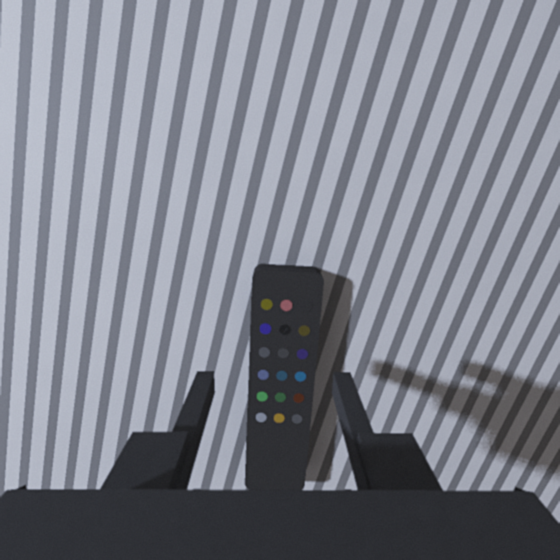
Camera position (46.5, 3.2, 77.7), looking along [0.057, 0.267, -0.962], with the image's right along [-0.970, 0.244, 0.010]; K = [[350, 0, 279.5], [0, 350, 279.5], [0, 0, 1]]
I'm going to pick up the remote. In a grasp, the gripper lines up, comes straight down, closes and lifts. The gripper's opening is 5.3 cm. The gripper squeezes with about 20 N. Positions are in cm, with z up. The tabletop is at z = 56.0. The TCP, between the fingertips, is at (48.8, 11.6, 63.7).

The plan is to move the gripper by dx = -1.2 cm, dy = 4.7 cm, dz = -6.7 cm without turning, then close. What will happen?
A finger hits the remote on the way in.
